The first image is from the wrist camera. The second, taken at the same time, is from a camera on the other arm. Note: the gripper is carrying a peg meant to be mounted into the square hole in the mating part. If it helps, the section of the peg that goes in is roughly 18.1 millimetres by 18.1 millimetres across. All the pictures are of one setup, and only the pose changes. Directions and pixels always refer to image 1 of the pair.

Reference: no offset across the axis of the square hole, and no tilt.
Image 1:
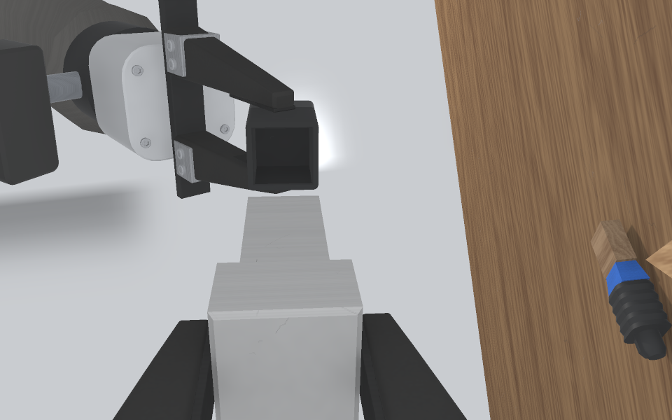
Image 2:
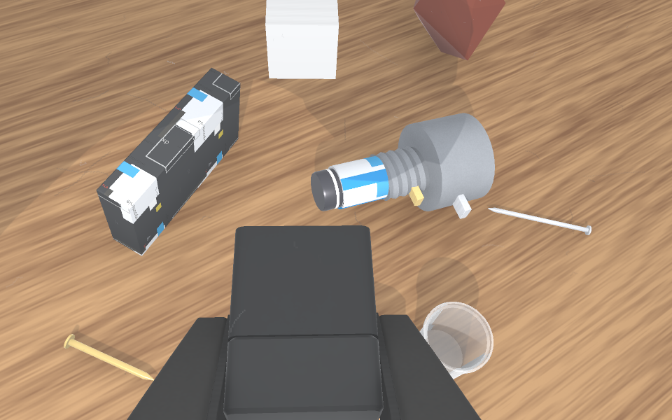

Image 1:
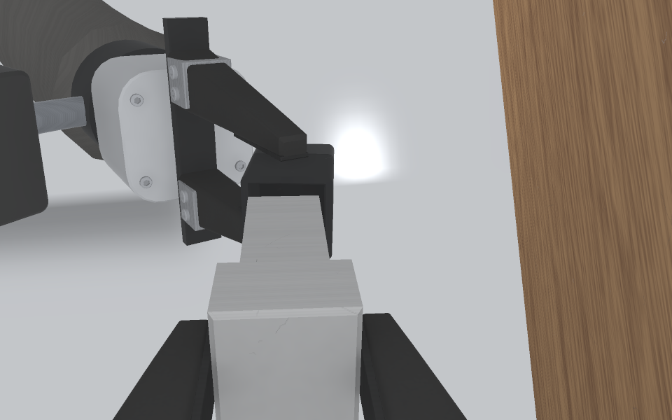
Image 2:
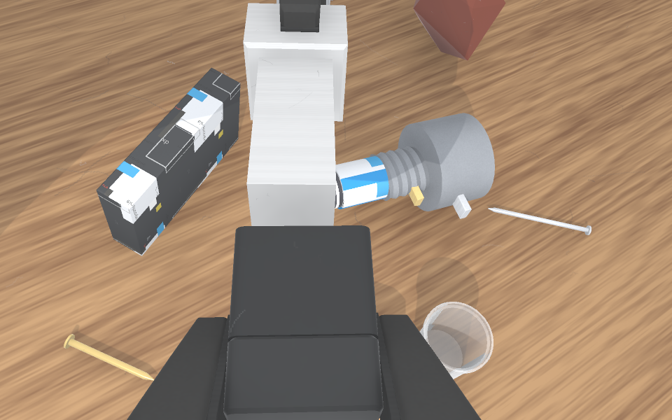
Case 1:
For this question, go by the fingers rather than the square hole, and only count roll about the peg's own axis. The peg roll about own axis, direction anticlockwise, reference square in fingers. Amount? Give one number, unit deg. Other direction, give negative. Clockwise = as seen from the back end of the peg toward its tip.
0
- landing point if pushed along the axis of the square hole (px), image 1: (287, 211)

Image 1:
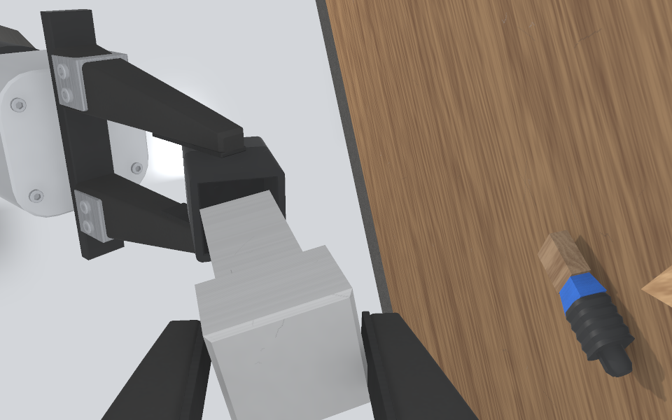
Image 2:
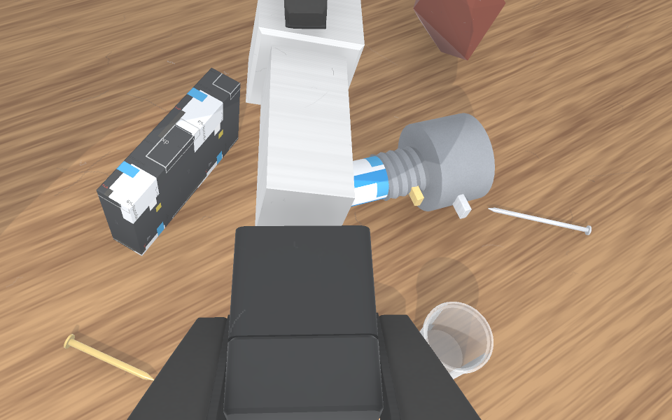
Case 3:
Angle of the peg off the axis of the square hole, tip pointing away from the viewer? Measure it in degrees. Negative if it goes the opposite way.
0
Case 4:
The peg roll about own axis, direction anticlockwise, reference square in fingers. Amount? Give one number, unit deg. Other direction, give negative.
11
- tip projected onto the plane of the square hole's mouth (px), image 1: (238, 216)
